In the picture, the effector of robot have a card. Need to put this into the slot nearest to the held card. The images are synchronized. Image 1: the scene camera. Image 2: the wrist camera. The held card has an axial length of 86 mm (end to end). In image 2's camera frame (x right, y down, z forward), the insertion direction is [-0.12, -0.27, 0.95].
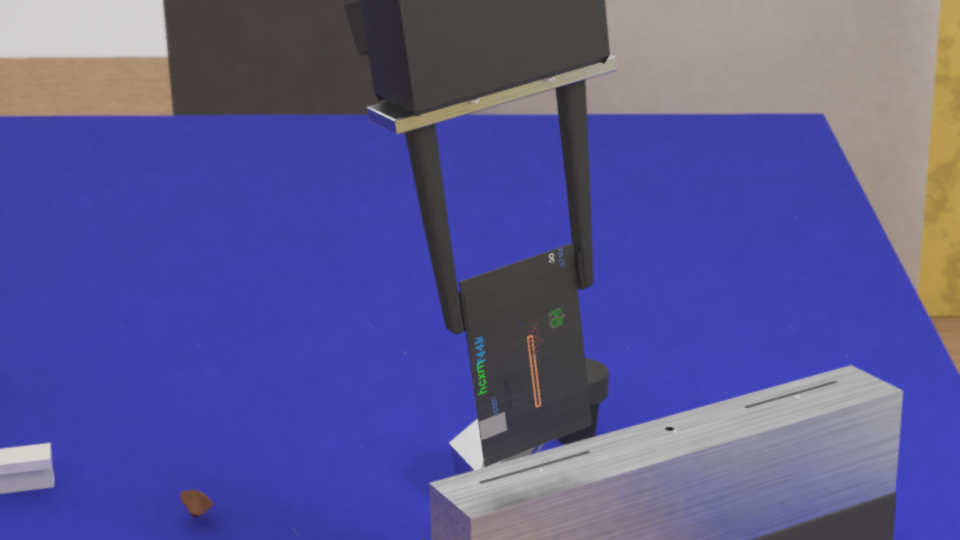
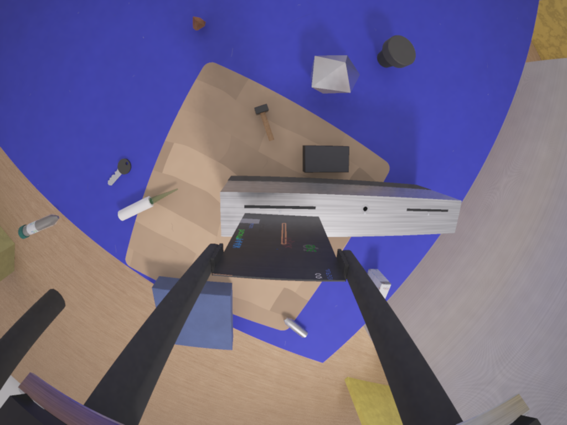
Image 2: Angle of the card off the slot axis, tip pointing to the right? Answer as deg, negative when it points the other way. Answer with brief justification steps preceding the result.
Tip at [281, 215]
50 mm back along its center line: [280, 243]
If it were straight, that would be at [291, 242]
The difference has a component of 10.5 px to the left
At about 1.88 px/mm, that's 10.5 / 1.88 = 5.6 mm
Its back end leans asin(5.6 / 50) = 6° that way, so its tip points to the right
Final answer: +6
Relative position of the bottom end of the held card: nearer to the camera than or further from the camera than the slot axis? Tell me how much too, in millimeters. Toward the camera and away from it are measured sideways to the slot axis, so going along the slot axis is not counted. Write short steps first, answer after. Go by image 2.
Image 2: tip at [281, 215], slot at [280, 207]
Image 1: tip at [539, 445], slot at [535, 466]
Let g be the gap along the axis, d the offset away from image 2's camera, and s the offset to the right in image 2
s ≈ -1.1 mm
In image 2 it looks 5.8 mm out along the axis: 0.28 g + 0.96 d + 0.01 s = 5.8
In image 1 it looks 9.2 mm out along the axis: 0.89 g - 0.27 d + 0.36 s = 9.2
Solving: g = 11.6 mm, d = 2.7 mm
Final answer: further, 2.7 mm
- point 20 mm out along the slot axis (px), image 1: [535, 424]
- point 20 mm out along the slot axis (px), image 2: [283, 214]
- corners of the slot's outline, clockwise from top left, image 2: [244, 204], [315, 206], [315, 209], [244, 208]
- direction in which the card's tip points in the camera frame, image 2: [0.00, -0.28, 0.96]
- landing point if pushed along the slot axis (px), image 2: [280, 210]
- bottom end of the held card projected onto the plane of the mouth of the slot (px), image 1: [539, 469]
